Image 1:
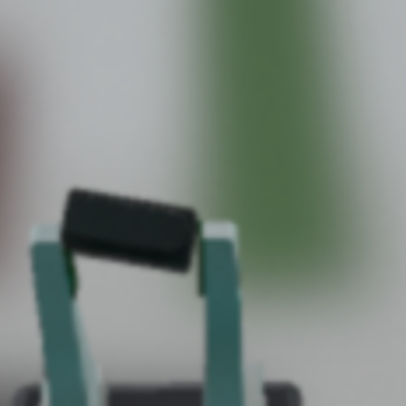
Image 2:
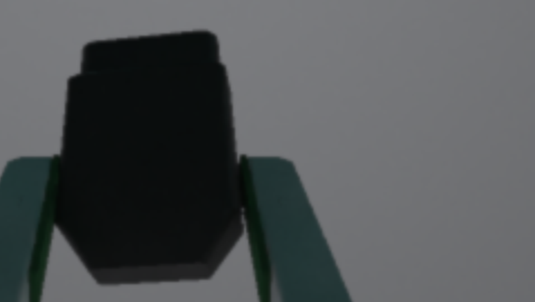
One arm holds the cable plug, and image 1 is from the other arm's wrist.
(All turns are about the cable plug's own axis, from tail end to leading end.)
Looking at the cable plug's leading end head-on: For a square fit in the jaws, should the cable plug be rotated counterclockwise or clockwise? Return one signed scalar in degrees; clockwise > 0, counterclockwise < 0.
-11

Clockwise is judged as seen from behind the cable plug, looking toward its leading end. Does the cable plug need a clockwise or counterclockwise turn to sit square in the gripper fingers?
clockwise

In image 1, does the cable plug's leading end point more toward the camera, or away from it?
toward

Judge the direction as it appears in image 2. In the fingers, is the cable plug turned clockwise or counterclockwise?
counterclockwise
